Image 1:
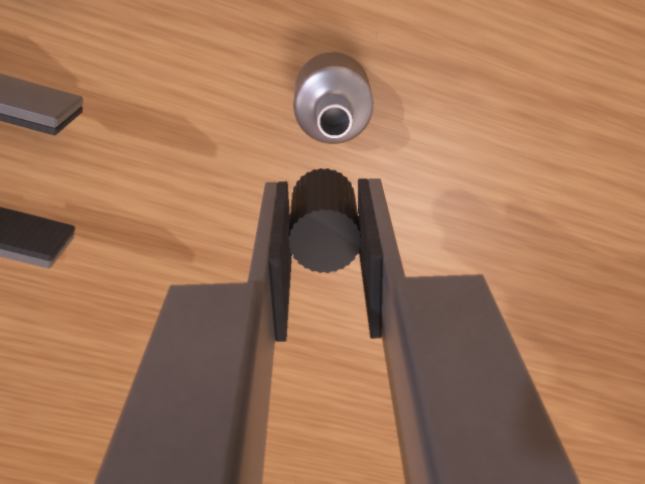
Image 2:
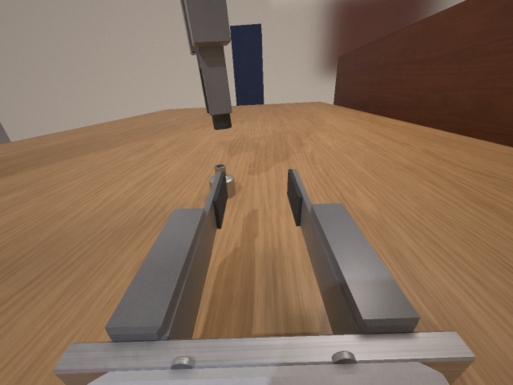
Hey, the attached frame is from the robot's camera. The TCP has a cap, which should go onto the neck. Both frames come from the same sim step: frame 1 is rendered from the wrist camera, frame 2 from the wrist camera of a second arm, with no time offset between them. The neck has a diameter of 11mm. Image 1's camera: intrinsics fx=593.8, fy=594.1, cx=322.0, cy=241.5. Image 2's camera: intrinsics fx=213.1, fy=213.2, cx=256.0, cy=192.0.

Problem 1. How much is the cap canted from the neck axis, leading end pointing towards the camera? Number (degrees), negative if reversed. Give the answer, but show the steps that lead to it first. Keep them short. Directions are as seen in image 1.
If it were straight, the cap would be seen about 27° from end-on
It's seen about 25° from end-on
Its tail end leans 27 - 25 = 2° towards the camera, so its leading end points away from the camera
Answer: -2
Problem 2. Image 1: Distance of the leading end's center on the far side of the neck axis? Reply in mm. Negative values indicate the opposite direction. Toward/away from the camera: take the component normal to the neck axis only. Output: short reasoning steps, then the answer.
Image 1: leading end at [323, 197], neck at [334, 121]
Image 2: leading end at [223, 127], neck at [219, 166]
Let g be the gap along the axis, d the offset away from image 1's camera, and s the offset to the right in image 1
s ≈ -4.3 mm
In image 1 it looks 18.7 mm out along the axis: 0.35 g + 0.94 d + 0.03 s = 18.7
In image 2 it looks 33.7 mm out along the axis: 0.95 g + 0.04 d + 0.31 s = 33.7
Solving: g = 36.6 mm, d = 6.4 mm
Answer: +6.4
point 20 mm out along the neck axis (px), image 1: [336, 147]
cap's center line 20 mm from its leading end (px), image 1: [324, 234]
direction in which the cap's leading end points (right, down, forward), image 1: [-0.01, -0.49, 0.87]
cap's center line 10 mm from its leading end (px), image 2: [221, 116]
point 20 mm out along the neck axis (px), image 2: [217, 145]
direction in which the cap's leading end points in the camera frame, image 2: [0.09, 0.89, 0.44]
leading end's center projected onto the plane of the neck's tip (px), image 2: [227, 166]
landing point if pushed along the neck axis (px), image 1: [321, 143]
